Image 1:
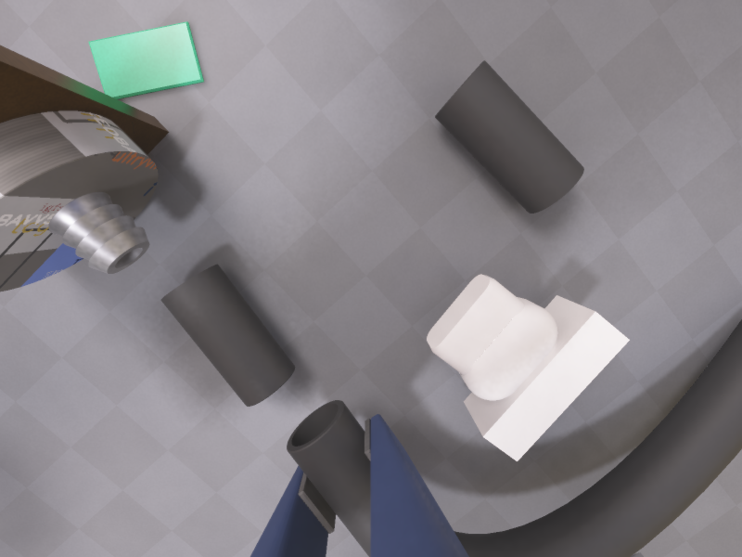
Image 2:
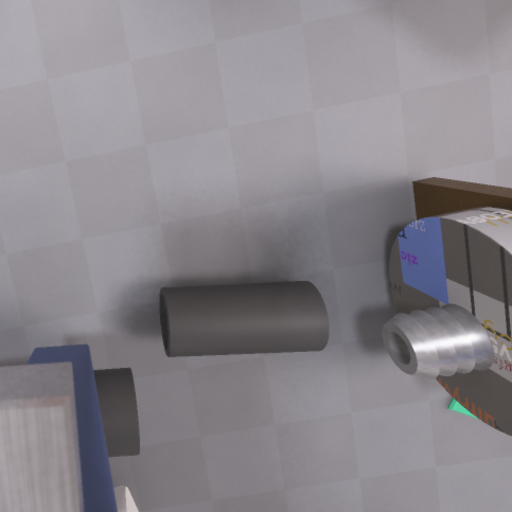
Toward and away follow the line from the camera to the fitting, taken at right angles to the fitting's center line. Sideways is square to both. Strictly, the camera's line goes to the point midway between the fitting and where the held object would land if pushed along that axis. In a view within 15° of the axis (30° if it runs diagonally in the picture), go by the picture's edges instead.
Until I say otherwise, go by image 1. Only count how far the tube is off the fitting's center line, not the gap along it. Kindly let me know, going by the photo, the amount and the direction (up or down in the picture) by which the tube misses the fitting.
Up, 1.4 mm
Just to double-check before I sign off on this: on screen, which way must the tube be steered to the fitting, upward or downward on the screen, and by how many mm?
Downward, 1.4 mm
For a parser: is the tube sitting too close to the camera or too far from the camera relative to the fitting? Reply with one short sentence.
It is too close to the camera.
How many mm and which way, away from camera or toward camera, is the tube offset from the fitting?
2.4 mm toward the camera.
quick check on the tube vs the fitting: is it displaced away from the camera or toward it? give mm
toward the camera, 2.4 mm
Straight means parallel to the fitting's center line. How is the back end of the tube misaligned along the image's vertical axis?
Tilted down
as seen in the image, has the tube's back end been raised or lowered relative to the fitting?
it's been lowered.
